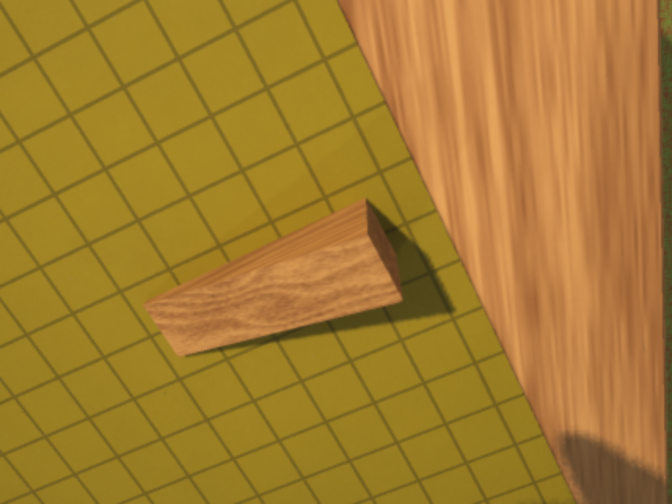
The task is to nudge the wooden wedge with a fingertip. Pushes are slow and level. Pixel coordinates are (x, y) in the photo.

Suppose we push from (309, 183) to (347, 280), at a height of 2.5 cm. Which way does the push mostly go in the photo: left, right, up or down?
down

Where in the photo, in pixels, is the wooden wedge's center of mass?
(296, 278)

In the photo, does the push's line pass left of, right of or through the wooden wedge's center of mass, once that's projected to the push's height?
Right of it

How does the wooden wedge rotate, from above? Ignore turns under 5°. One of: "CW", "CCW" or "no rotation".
CW
